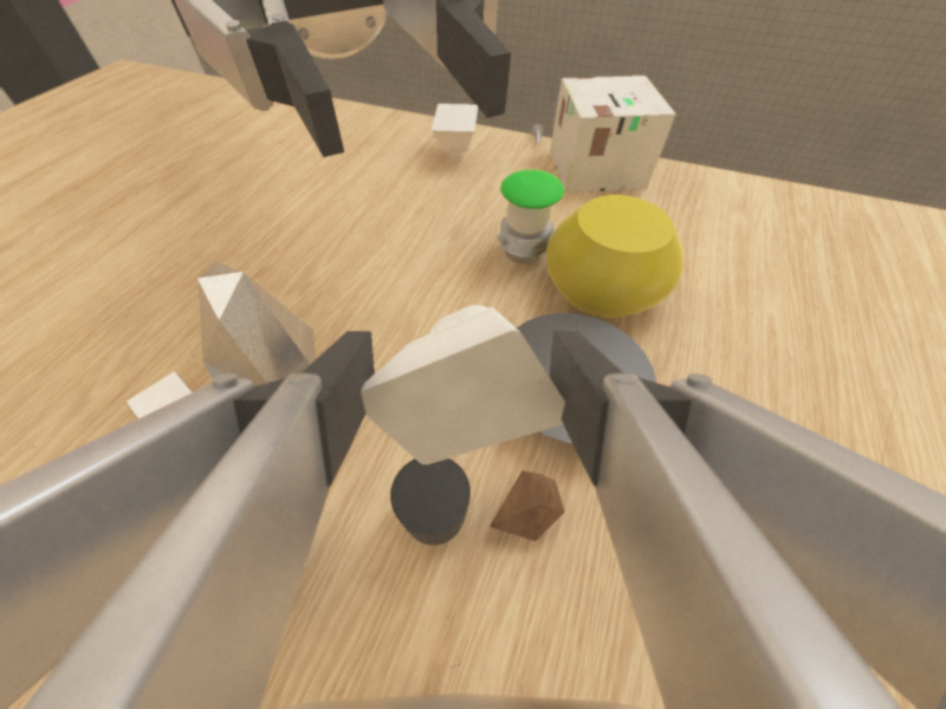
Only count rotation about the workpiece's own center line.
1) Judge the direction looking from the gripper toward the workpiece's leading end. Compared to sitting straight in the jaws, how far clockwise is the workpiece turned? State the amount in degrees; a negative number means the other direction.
-31
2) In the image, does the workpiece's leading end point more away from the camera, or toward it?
away
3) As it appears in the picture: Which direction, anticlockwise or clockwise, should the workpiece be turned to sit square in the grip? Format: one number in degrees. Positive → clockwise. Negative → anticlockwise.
31
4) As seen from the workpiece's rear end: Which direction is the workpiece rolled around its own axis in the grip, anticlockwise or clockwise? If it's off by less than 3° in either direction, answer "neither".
anticlockwise
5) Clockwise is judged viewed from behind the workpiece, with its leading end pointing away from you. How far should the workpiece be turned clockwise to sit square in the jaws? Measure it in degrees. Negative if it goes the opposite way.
31
